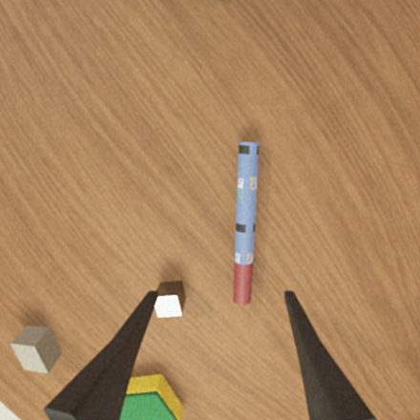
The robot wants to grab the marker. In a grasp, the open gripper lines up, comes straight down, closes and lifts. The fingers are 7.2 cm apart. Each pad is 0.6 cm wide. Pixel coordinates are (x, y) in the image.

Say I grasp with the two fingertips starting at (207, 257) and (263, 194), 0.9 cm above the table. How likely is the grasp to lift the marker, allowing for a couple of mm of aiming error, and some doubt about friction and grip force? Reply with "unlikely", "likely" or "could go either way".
could go either way
